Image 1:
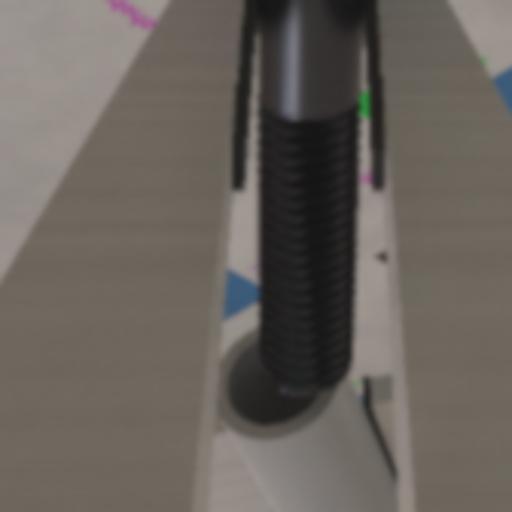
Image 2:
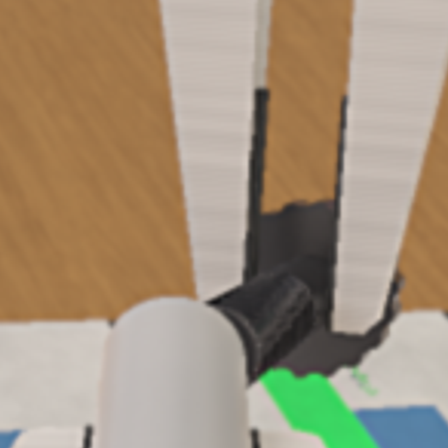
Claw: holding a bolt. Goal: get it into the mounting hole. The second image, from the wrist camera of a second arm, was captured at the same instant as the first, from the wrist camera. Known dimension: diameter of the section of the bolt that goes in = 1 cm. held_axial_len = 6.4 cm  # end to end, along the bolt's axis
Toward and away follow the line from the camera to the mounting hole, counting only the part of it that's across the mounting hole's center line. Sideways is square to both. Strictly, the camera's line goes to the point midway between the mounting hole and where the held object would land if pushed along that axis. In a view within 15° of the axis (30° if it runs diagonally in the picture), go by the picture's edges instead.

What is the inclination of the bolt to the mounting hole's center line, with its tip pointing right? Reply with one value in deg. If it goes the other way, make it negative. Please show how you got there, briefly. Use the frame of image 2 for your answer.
Tip at [210, 354]
50 mm back along its center line: [300, 296]
If it were straight, that would be at [205, 183]
The difference has a component of 95.5 px right
At about 7.83 px/mm, that's 95.5 / 7.83 = 12.2 mm
Its rear end leans asin(12.2 / 50) = 14° that way, so its tip points left
Answer: -14

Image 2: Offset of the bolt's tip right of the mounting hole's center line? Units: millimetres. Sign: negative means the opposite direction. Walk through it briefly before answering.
Tip at [210, 354], mounting hole at [173, 362]
Gap along the axis ≈ 1.8 mm
Pushed straight in, it lands at [211, 362]
Its miss has a component of 37.5 px right
Scale that way ≈ 10.37 px/mm
Offset = 37.5 / 10.37 = 3.6 mm
Answer: 3.6

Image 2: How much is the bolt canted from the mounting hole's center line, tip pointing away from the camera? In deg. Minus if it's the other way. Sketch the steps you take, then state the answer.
Tip at [210, 354]
50 mm back along its center line: [300, 296]
If it were straight, that would be at [205, 183]
The difference has a component of 101.9 px away from the camera
At about 7.32 px/mm, that's 101.9 / 7.32 = 13.9 mm
Its rear end leans asin(13.9 / 50) = 16° that way, so its tip points towards the camera
Answer: -16
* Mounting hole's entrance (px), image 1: [276, 378]
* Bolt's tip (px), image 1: [306, 363]
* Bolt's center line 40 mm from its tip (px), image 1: [310, 28]
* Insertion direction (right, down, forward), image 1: [0.16, 0.70, 0.70]
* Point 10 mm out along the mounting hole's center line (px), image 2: [174, 320]
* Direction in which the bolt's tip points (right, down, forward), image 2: [-0.13, 0.19, -0.97]
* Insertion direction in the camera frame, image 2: [0.10, 0.47, -0.88]
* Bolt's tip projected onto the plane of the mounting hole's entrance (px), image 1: [310, 372]
